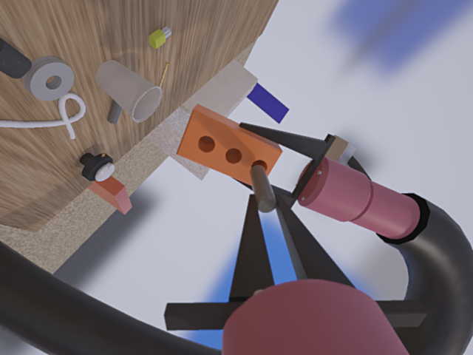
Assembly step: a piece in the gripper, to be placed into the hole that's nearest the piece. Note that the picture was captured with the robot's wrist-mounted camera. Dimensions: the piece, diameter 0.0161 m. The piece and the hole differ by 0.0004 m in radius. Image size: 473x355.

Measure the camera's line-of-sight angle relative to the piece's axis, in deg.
26.5
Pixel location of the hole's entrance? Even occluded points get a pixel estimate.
(259, 167)
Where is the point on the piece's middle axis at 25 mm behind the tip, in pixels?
(260, 183)
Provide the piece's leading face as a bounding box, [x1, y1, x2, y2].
[251, 165, 263, 177]
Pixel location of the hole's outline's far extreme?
(261, 174)
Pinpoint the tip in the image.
(257, 171)
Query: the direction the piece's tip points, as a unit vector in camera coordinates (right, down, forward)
[-0.03, -0.45, 0.89]
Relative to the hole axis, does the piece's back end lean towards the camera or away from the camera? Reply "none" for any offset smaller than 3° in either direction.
none
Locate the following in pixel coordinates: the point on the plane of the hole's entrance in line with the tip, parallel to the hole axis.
(256, 167)
